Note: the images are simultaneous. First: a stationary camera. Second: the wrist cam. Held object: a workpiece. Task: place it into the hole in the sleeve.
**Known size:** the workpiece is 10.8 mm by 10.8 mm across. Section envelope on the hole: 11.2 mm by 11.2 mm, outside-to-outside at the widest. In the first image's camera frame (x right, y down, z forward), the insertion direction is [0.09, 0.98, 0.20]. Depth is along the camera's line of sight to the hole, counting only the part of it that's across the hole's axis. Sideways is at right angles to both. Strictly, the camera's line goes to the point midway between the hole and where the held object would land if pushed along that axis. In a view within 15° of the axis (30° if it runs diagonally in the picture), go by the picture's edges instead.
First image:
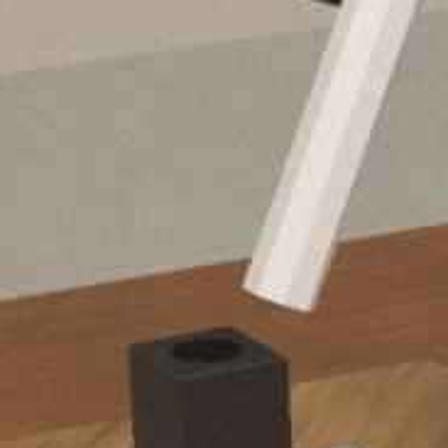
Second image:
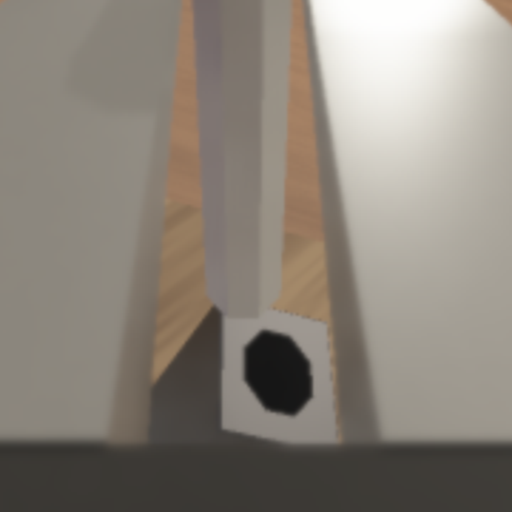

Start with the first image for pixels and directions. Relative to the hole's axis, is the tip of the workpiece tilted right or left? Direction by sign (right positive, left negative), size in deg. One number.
-21
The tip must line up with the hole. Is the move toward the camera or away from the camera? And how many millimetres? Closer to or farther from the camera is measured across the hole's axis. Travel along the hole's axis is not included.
1.4 mm away
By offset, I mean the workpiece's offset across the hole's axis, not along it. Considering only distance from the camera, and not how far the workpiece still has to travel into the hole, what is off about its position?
It is too close to the camera
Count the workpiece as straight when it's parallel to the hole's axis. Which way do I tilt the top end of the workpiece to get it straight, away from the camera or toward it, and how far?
Toward the camera, 12 degrees
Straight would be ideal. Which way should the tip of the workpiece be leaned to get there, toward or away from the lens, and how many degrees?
Away from the lens, 12°
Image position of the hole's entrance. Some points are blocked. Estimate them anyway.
(206, 350)
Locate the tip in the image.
(277, 299)
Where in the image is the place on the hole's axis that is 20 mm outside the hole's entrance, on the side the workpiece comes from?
(200, 231)
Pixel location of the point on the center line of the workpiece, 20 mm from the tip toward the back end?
(319, 180)
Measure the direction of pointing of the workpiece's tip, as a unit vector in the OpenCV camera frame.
[-0.31, 0.95, 0.08]
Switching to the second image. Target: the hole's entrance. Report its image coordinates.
(278, 371)
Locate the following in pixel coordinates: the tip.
(243, 280)
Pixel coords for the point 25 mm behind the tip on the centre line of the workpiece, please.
(242, 169)
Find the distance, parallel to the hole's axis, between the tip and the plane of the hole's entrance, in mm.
8.8 mm
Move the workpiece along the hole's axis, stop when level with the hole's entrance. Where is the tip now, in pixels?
(220, 311)
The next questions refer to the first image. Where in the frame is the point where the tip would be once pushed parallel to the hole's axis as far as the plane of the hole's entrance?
(280, 351)
